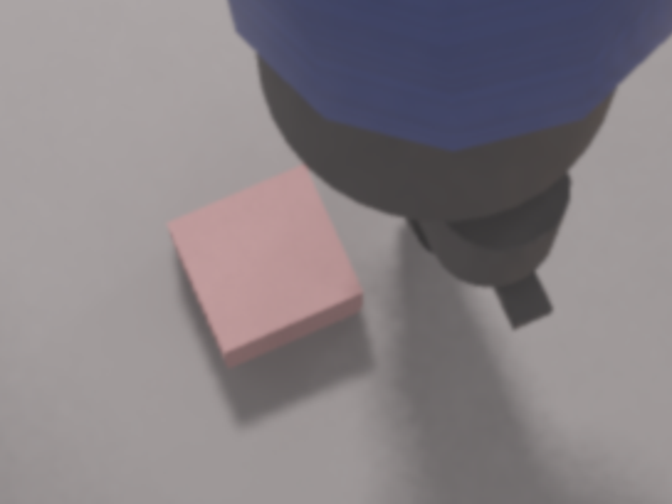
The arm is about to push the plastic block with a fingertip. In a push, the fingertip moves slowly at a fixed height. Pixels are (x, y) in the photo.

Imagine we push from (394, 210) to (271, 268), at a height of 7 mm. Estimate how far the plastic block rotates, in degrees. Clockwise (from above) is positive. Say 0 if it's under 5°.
0
